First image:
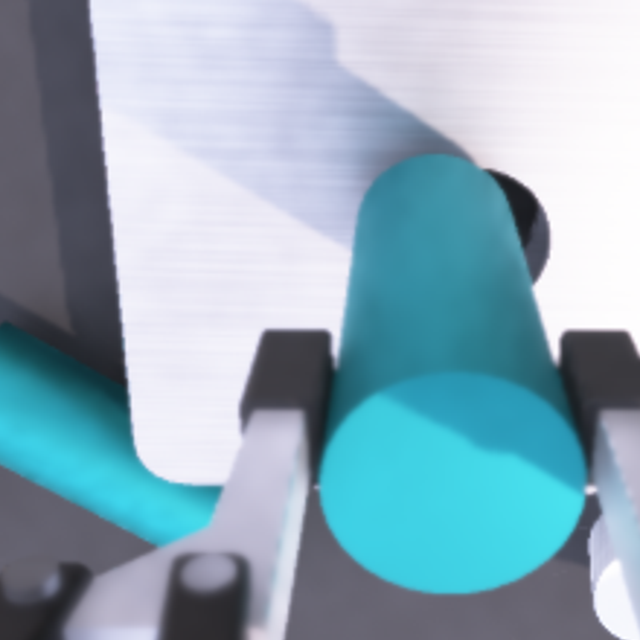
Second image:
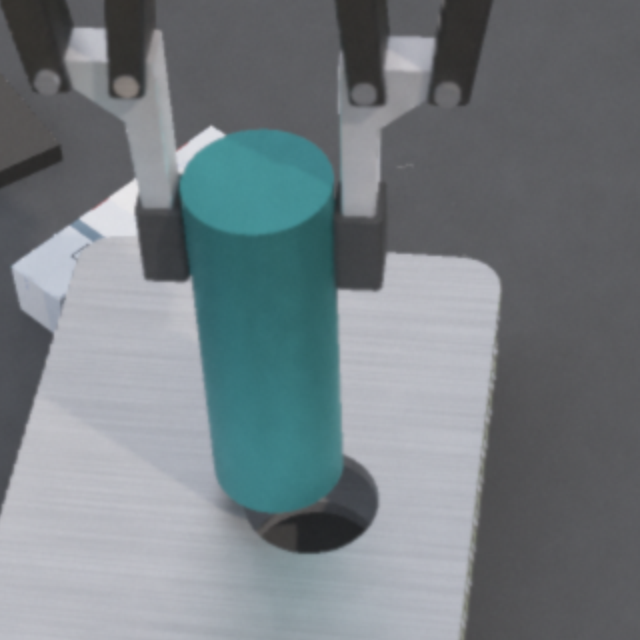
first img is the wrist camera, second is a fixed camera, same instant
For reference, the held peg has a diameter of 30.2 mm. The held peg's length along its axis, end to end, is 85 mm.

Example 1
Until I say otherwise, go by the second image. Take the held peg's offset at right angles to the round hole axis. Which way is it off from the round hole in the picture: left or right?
Left
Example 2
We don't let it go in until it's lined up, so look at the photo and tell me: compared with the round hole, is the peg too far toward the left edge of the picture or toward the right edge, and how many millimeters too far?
Toward the left edge, 7 mm
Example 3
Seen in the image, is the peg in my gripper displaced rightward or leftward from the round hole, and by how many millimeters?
Leftward, 7 mm
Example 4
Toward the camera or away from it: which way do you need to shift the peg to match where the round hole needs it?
Toward
